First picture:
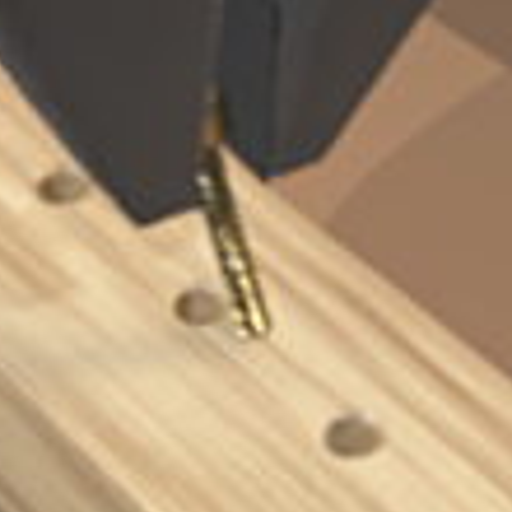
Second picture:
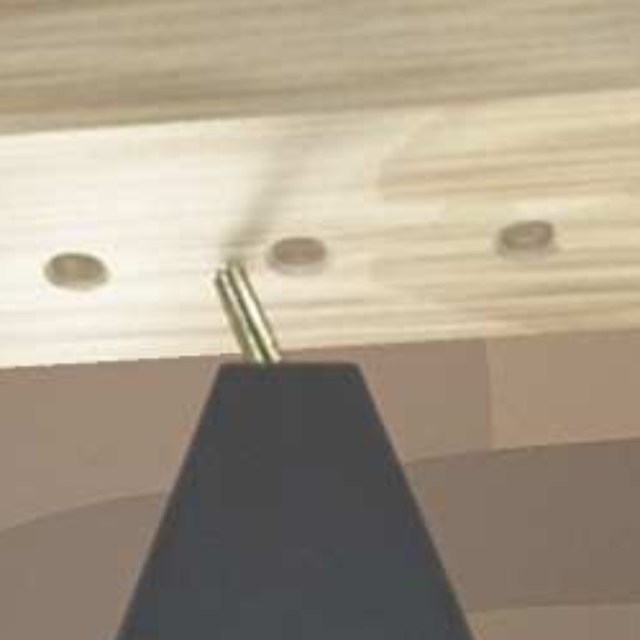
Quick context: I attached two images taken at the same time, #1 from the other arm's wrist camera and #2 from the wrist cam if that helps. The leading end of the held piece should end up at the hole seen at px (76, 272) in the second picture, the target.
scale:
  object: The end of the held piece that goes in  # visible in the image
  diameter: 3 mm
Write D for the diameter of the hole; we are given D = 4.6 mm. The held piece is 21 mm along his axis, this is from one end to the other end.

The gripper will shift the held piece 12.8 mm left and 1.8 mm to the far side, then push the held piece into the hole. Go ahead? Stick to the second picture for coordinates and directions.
Not yet. Swing the held piece's back end 18° left and 11° to the far side, pivoting on its tip. Then make that move, and push it straight in.
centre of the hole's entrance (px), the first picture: (350,432)
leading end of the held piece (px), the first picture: (256,331)
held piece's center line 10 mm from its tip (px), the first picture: (224,225)
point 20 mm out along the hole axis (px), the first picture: (374,236)
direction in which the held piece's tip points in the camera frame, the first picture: [0.22, 0.72, 0.66]
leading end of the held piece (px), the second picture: (228,275)
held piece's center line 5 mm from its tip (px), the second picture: (246,317)
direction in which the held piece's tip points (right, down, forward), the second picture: [-0.33, -0.62, 0.72]
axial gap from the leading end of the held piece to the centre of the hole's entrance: 0.6 mm
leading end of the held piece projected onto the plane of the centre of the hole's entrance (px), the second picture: (228,269)
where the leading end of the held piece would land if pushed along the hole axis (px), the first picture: (256,337)
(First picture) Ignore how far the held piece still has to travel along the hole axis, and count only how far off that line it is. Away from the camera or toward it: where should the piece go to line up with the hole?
Toward it
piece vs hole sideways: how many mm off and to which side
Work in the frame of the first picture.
8.4 mm, left
